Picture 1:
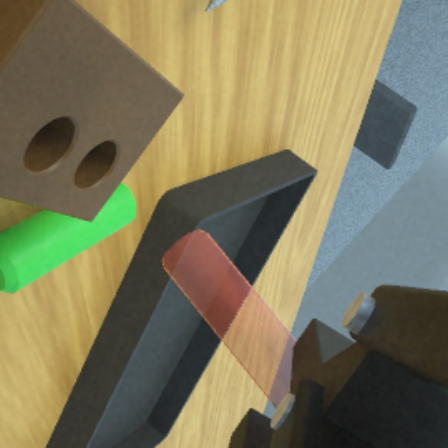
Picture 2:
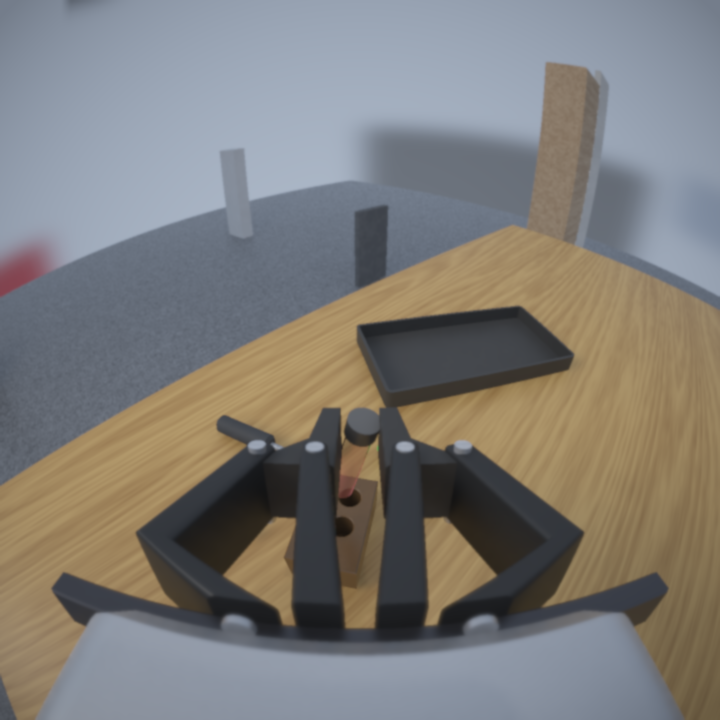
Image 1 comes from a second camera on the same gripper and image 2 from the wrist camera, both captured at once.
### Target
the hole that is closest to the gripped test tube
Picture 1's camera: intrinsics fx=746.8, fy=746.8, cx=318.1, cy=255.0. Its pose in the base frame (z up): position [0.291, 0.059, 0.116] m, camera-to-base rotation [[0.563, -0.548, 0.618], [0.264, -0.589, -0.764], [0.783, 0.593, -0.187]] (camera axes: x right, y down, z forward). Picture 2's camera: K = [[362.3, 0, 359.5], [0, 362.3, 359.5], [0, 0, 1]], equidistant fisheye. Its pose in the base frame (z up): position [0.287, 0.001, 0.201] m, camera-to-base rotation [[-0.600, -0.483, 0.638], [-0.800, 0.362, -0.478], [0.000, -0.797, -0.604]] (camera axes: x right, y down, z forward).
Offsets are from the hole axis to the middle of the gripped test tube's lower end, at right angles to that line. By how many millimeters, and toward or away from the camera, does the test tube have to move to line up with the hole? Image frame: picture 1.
3.2 mm toward the camera.
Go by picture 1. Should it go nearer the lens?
Yes
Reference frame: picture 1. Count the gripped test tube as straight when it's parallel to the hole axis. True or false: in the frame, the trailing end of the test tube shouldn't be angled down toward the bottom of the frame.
True
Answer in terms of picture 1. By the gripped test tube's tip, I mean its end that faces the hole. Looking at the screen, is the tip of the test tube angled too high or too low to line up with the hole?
Too high
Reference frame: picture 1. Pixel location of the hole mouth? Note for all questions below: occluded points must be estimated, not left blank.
[52, 146]
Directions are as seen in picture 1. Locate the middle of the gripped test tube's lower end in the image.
[182, 246]
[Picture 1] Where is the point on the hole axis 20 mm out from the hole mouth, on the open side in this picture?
[138, 215]
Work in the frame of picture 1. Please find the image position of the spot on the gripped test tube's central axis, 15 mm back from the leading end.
[238, 315]
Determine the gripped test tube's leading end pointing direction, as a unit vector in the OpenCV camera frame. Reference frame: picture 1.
[-0.64, -0.75, 0.18]
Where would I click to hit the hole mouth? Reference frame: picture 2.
[341, 526]
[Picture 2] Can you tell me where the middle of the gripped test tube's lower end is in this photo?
[341, 489]
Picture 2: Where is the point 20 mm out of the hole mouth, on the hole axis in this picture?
[339, 505]
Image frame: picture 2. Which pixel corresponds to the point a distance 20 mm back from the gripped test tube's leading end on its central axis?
[350, 462]
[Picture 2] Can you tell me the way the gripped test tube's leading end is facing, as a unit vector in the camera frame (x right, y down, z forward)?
[-0.21, 0.75, 0.63]
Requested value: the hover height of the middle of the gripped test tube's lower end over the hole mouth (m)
0.0282
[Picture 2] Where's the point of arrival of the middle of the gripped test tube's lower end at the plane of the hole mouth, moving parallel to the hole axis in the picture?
[343, 520]
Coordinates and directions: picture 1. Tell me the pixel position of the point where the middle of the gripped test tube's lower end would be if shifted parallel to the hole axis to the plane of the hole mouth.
[61, 151]
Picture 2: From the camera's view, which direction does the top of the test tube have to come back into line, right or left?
Left
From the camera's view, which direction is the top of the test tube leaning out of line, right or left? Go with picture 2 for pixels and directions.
Right
